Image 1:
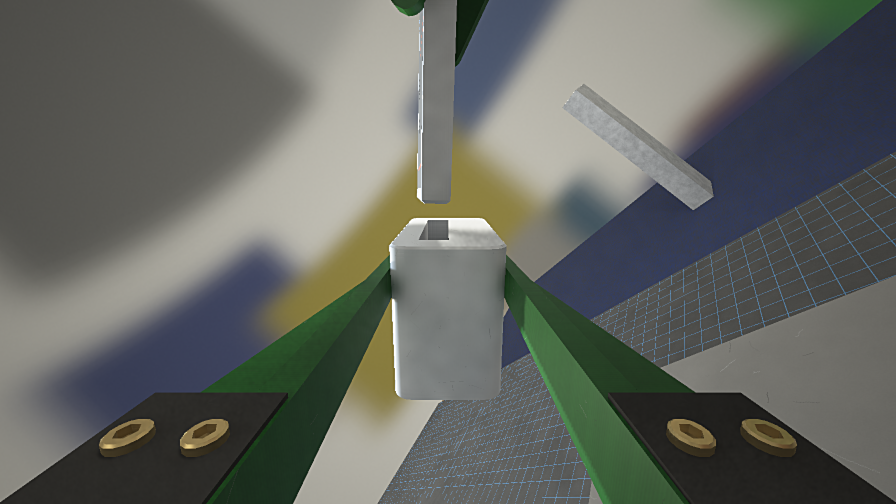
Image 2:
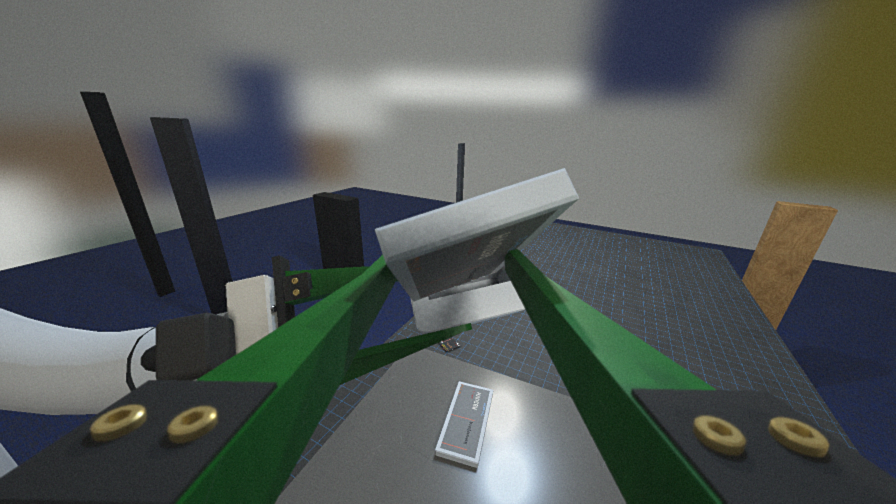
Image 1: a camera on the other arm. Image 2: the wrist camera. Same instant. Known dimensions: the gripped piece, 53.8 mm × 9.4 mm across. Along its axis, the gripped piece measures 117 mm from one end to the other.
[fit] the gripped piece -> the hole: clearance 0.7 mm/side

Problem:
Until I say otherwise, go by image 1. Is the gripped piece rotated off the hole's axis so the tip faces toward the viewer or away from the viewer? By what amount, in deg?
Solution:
Toward, 3°

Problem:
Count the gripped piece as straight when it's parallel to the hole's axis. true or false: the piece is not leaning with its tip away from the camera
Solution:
true

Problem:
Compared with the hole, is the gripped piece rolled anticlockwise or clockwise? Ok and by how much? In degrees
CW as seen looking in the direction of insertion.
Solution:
Anticlockwise, 7°

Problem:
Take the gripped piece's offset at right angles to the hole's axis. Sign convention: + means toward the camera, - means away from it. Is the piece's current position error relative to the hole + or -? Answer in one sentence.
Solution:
The error is +.

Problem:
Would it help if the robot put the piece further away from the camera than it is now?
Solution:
Yes

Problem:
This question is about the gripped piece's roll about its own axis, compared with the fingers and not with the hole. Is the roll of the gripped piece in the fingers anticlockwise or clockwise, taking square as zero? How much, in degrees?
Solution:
Anticlockwise, 21°

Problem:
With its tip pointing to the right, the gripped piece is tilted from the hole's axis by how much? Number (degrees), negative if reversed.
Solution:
-2

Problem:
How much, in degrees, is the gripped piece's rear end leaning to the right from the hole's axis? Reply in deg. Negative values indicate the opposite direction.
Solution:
2
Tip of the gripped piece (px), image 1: [430, 201]
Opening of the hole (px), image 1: [436, 228]
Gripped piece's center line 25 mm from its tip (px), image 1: [431, 136]
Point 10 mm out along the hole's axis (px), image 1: [436, 205]
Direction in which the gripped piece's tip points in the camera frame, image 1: [-0.03, 0.98, 0.18]
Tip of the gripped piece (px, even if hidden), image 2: [452, 279]
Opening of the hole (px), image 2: [468, 282]
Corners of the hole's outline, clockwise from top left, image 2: [425, 283], [507, 264], [511, 280], [428, 300]
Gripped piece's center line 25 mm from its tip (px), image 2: [455, 272]
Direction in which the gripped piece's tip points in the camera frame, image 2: [-0.05, 0.23, 0.97]
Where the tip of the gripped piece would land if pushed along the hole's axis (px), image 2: [452, 282]
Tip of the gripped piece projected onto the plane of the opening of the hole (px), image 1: [430, 231]
